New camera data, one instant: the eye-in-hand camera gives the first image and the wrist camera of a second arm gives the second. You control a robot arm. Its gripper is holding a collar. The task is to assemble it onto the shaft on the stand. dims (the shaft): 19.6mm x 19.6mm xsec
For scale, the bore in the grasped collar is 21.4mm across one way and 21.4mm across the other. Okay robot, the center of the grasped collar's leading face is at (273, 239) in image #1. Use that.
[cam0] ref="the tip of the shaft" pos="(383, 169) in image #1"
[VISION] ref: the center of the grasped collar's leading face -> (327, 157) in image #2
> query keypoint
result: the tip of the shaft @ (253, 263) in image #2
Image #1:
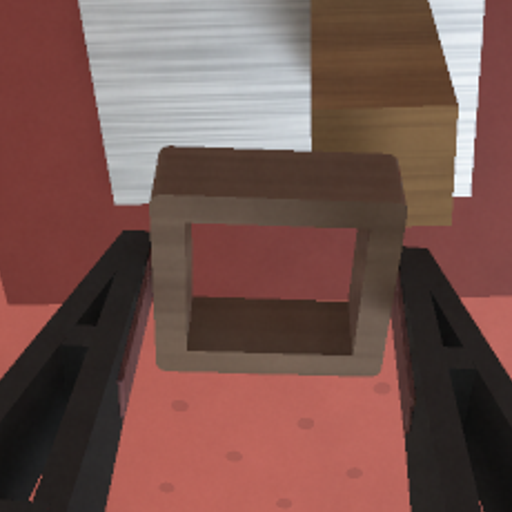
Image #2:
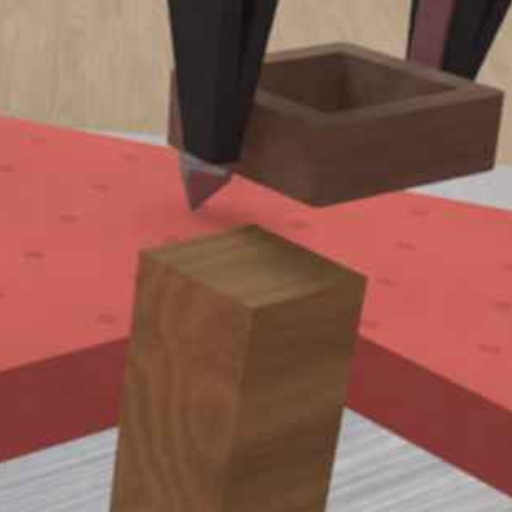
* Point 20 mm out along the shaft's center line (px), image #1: (395, 263)
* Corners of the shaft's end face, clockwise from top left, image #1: (310, 109), (458, 105), (451, 225), (314, 228)
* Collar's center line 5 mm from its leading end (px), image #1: (273, 266)
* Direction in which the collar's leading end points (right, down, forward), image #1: [-0.01, -0.56, 0.83]
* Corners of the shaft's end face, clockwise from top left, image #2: (139, 249), (253, 223), (368, 277), (252, 308)
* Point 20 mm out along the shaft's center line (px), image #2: (277, 103)
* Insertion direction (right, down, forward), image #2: [-0.08, 0.89, 0.46]
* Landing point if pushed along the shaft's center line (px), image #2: (315, 231)
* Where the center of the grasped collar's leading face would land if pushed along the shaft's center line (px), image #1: (276, 195)
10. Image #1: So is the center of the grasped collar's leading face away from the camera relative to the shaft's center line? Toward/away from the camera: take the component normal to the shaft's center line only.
Yes
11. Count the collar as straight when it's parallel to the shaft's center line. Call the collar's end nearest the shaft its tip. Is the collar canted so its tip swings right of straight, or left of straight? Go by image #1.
Left
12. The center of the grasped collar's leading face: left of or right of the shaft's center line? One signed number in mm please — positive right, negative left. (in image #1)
-14.9
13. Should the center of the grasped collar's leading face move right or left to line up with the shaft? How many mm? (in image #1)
14.9 mm right
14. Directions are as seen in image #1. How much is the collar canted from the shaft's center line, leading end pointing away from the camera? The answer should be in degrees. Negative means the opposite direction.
-4
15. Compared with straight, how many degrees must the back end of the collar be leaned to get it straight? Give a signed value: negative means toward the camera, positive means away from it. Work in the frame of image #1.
-4°
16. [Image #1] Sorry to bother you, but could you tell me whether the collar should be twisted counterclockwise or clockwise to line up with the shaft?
Counterclockwise
